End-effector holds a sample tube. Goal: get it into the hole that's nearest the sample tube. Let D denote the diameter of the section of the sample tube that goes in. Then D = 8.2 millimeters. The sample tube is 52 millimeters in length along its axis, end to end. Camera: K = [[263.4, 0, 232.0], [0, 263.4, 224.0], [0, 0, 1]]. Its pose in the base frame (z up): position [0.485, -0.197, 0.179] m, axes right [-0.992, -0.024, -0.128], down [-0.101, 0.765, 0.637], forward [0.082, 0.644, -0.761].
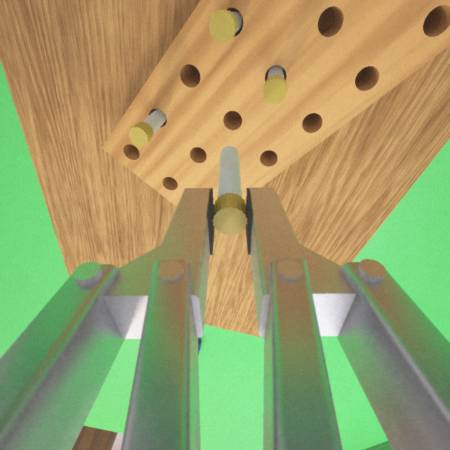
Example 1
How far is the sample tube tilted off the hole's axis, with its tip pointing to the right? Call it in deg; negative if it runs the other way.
-7

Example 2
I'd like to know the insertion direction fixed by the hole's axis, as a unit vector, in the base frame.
[0.00, 0.00, -1.00]

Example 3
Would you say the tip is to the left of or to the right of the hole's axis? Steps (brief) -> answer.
Tip at (229, 154), hole at (232, 120)
Gap along the axis ≈ 42.8 mm
Pushed straight in, it lands at (239, 121)
Its miss has a component of 6.9 px to the right
Scale that way ≈ 1.76 px/mm
Offset = 6.9 / 1.76 = 3.9 mm
Answer: right

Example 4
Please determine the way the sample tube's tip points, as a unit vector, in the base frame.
[0.14, 0.06, -0.99]

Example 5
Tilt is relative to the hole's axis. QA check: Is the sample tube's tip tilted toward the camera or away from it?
The tip is tilted 6° away from the camera.

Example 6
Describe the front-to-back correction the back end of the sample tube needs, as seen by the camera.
Leaning away from the camera

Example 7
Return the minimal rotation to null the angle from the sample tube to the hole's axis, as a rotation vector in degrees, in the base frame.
[-3, 8, 0]
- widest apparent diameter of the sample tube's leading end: 16 px
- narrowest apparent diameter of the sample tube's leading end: 16 px
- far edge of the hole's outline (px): (229, 129)
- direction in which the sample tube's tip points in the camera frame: [-0.01, -0.60, 0.80]
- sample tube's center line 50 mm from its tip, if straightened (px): (207, 225)
